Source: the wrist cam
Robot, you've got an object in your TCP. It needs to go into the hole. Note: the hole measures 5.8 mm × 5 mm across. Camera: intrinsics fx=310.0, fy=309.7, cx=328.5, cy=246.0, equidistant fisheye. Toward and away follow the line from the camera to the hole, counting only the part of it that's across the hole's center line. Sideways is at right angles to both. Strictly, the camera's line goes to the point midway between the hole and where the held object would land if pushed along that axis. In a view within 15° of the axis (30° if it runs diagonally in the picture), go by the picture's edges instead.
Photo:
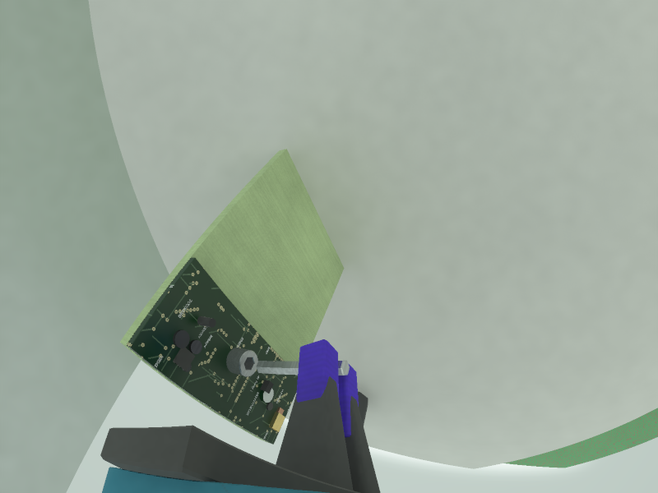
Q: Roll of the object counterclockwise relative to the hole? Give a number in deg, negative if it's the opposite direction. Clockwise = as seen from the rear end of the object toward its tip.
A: 0

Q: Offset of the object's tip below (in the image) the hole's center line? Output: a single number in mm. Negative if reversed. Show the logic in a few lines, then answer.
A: Tip at (260, 366), hole at (249, 363)
Gap along the axis ≈ 5.7 mm
Pushed straight in, it lands at (249, 364)
Its miss has a component of 0.3 px down in the image
Scale that way ≈ 2.54 px/mm
Offset = 0.3 / 2.54 = 0.1 mm
So: 0.1

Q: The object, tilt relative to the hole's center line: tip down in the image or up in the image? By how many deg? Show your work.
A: Tip at (260, 366)
30 mm back along its center line: (328, 368)
If it were straight, that would be at (331, 381)
The difference has a component of 12.6 px up in the image
At about 3.07 px/mm, that's 12.6 / 3.07 = 4.1 mm
Its rear end leans asin(4.1 / 30) = 8° that way, so its tip points down in the image
So: down, 8 degrees

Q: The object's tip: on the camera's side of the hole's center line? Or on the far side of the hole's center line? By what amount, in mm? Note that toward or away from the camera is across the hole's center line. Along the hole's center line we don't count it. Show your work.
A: Tip at (260, 366), hole at (249, 363)
Gap along the axis ≈ 5.7 mm
Pushed straight in, it lands at (249, 364)
Its miss has a component of 0.0 px towards the camera
Scale that way ≈ 1.74 px/mm
Offset = 0.0 / 1.74 = 0.0 mm
So: 0.0 mm

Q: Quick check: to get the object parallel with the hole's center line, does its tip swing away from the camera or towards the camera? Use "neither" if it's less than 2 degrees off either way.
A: towards

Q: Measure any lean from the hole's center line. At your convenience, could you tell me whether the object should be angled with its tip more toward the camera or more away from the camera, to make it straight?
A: Toward
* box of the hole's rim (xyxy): [244, 357, 254, 370]
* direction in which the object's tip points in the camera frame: [-0.84, 0.21, 0.50]
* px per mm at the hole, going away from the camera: 1.7
